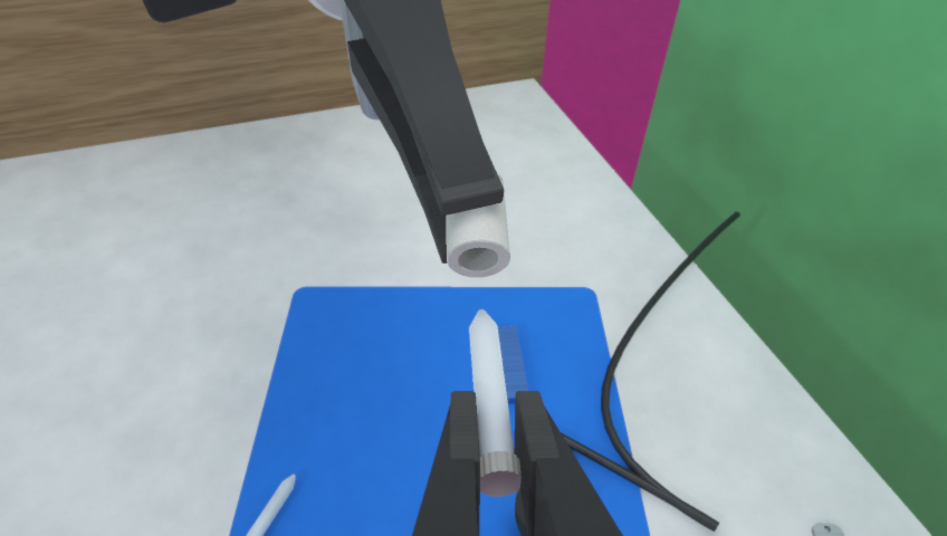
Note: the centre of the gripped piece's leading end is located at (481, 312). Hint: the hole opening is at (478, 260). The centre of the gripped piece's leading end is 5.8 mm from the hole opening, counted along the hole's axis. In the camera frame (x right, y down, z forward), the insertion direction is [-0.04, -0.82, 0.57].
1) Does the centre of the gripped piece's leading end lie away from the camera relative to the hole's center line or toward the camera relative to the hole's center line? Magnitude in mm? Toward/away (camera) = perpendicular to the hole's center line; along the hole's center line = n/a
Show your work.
Tip at (481, 312), hole at (478, 260)
Gap along the axis ≈ 5.8 mm
Pushed straight in, it lands at (480, 296)
Its miss has a component of 36.1 px away from the camera
Scale that way ≈ 1.84 px/mm
Offset = 36.1 / 1.84 = 19.6 mm
Answer: away, 19.6 mm
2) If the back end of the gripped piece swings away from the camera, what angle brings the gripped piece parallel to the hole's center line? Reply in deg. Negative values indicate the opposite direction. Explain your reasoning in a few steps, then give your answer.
If it were straight, the gripped piece would be seen about 59° from end-on
It's seen about 42° from end-on
Its back end leans 59 - 42 = 17° toward the camera, so its tip points away from the camera
Answer: 17
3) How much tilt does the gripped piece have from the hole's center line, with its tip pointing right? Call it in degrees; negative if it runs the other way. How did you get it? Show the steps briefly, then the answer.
Tip at (481, 312)
50 mm back along its center line: (495, 446)
If it were straight, that would be at (490, 473)
The difference has a component of 6.6 px right
At about 3.91 px/mm, that's 6.6 / 3.91 = 1.7 mm
Its back end leans asin(1.7 / 50) = 2° that way, so its tip points left
Answer: -2
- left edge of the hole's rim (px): (458, 261)
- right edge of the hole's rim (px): (498, 259)
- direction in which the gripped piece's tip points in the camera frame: [-0.06, -0.61, 0.79]
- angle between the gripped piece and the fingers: 25 degrees
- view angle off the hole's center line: 54 degrees
